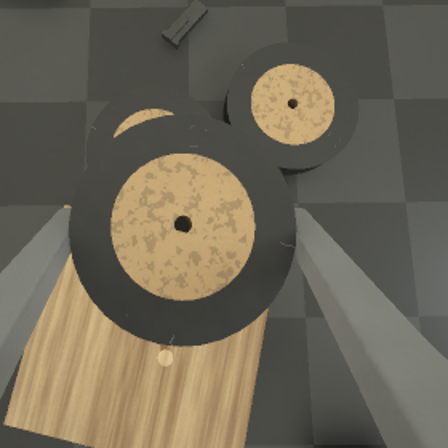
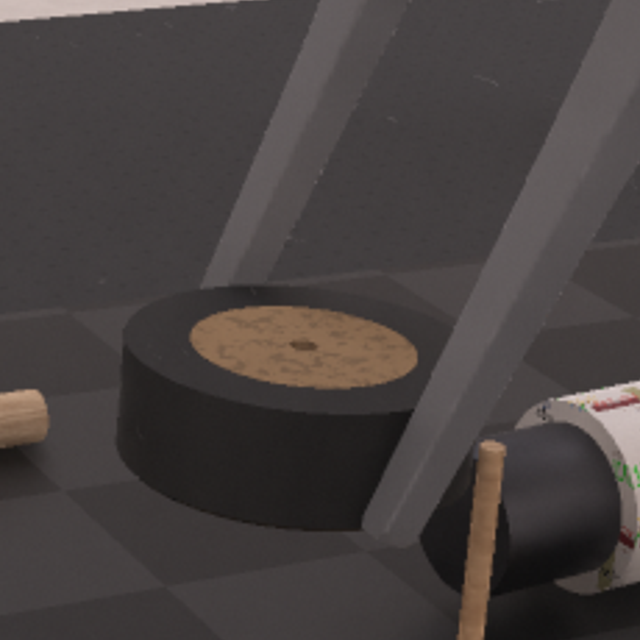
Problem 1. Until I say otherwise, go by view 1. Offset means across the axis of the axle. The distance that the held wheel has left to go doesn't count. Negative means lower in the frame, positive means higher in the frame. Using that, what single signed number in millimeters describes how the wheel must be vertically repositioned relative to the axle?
-31.1 mm
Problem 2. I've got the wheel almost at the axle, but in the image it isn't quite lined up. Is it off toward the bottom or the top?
top
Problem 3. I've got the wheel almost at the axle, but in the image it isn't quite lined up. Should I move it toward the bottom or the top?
bottom
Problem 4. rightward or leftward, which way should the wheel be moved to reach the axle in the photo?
leftward
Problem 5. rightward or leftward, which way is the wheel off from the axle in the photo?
rightward
